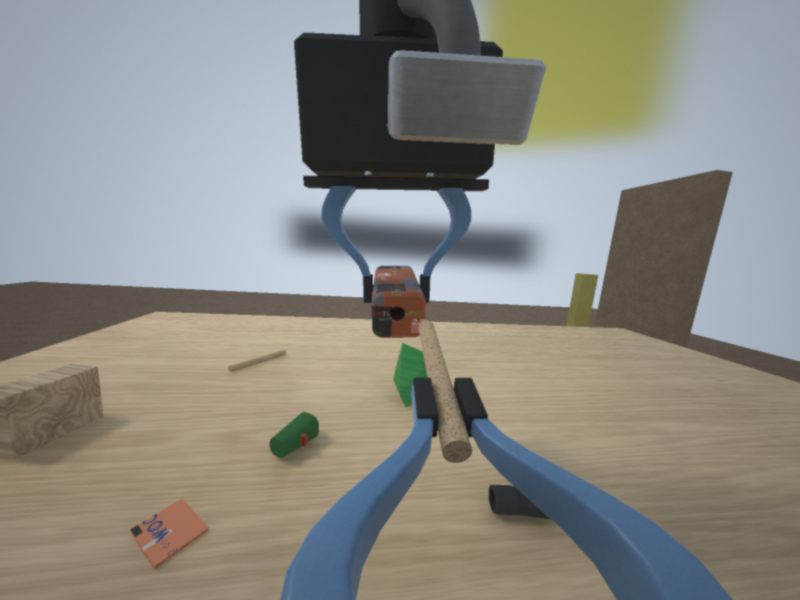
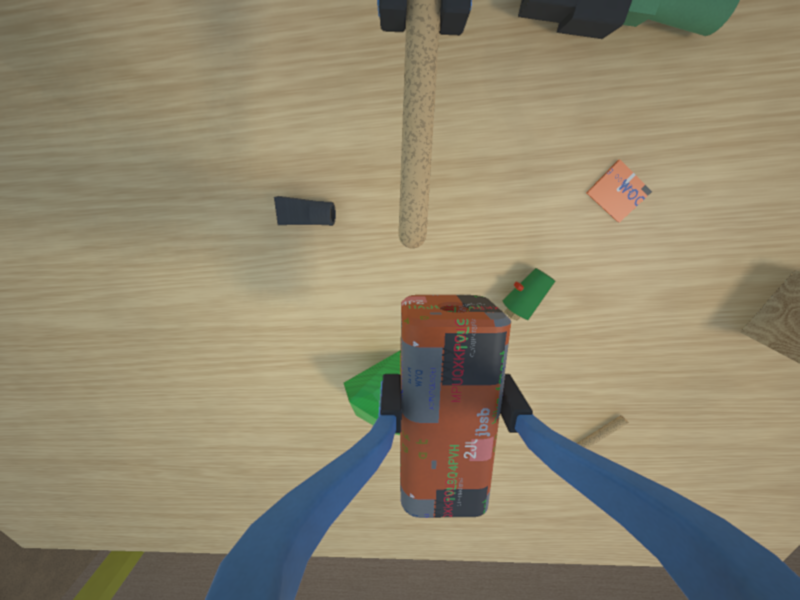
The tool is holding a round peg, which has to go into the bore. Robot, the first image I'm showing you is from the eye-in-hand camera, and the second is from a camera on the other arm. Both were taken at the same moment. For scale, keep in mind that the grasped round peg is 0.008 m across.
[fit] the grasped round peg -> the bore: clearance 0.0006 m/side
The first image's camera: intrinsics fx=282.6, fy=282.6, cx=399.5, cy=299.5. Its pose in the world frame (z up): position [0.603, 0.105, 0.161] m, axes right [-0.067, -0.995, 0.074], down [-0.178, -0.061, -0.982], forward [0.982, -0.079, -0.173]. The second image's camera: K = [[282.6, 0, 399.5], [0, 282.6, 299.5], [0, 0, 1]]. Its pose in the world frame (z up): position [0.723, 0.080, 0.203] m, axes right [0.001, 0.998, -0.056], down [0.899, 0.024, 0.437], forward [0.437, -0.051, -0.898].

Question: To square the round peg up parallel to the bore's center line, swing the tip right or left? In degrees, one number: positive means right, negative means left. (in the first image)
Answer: -2
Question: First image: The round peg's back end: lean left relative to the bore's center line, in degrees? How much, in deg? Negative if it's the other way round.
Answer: 2
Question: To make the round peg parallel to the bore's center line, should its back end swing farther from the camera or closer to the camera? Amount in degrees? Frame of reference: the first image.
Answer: 0°
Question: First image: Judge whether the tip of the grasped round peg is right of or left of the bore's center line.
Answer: Right
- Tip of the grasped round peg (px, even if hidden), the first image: (425, 324)
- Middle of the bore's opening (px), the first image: (397, 314)
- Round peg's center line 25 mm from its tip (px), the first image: (431, 349)
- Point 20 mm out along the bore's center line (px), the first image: (399, 329)
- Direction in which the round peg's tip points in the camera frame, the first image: [-0.02, -0.35, 0.94]
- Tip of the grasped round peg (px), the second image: (411, 248)
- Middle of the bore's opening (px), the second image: (454, 306)
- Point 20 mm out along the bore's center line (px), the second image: (458, 242)
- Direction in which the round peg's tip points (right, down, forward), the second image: [-0.04, 0.96, 0.27]
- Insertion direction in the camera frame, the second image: [-0.01, 0.96, 0.28]
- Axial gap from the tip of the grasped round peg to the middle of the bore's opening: 18.3 mm
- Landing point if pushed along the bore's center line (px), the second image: (410, 308)
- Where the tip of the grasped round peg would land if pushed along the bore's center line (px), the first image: (421, 311)
